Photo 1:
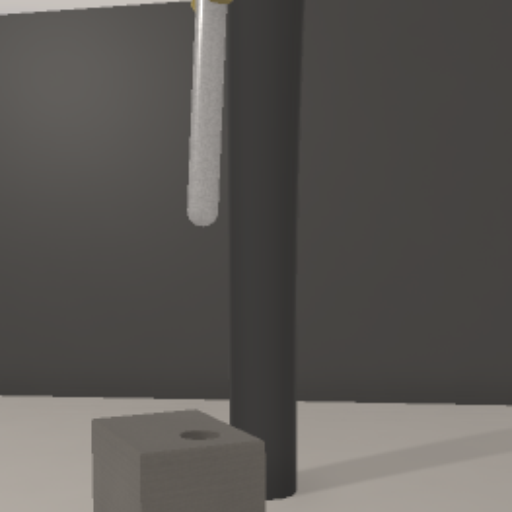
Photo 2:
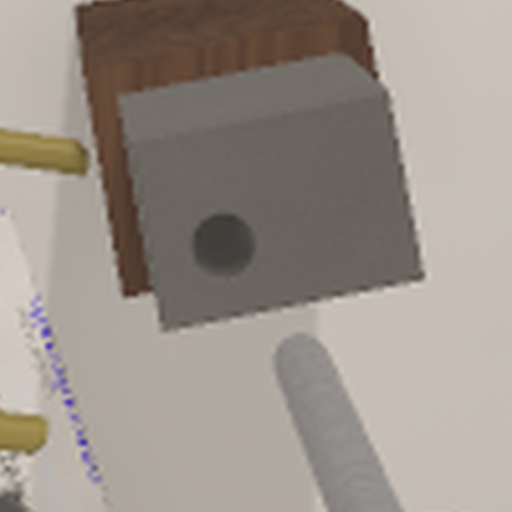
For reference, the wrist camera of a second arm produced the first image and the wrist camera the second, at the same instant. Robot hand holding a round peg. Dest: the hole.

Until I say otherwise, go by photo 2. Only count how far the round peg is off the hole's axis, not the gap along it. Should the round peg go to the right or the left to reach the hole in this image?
The left
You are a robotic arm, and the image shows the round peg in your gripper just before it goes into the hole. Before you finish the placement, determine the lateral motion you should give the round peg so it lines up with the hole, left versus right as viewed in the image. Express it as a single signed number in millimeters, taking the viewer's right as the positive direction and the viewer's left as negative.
-4.4 mm
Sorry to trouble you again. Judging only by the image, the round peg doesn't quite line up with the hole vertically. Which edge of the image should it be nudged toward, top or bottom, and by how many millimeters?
Top, 1.9 mm
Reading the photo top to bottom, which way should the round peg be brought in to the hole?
Toward the top
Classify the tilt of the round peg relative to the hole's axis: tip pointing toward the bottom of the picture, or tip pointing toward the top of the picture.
up
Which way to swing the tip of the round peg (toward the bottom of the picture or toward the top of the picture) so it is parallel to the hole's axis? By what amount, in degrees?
down, 4°
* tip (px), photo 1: x=202, y=226
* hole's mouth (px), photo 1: x=200, y=434
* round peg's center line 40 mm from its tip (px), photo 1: x=209, y=38
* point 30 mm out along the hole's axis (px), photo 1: x=198, y=292
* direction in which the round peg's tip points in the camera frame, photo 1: [-0.04, 1.00, 0.02]
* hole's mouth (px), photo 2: x=223, y=246
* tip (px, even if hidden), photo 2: x=297, y=354
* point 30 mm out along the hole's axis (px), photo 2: x=247, y=304
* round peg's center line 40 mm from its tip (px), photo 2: x=363, y=508
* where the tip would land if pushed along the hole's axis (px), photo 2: x=254, y=259
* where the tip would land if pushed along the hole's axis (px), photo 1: x=205, y=429
